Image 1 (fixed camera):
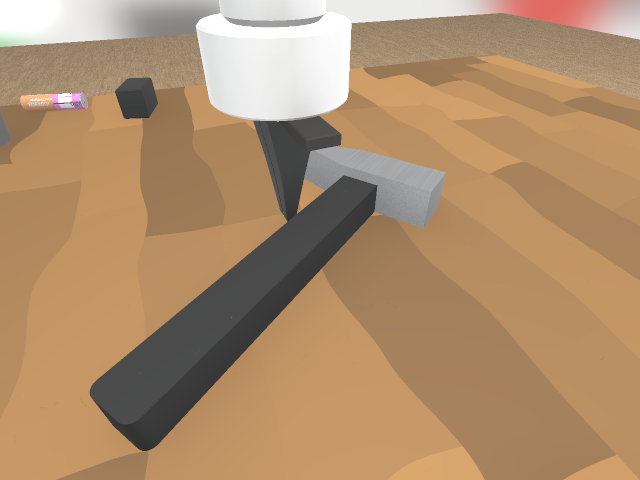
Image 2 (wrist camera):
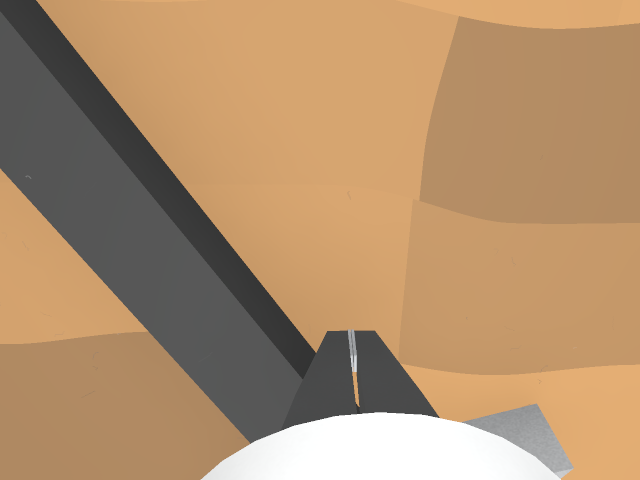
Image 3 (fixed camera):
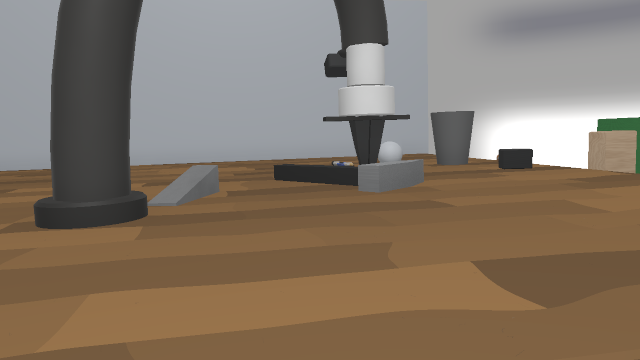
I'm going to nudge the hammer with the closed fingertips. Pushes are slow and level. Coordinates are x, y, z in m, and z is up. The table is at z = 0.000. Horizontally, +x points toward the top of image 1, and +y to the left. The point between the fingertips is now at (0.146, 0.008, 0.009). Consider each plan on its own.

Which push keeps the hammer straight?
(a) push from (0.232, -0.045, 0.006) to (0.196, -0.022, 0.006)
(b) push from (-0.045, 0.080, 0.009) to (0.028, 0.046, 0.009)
(b)

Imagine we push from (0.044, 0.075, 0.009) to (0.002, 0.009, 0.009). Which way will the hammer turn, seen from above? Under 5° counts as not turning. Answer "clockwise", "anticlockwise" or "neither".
anticlockwise

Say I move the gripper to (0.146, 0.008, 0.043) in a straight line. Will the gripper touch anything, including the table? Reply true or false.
false
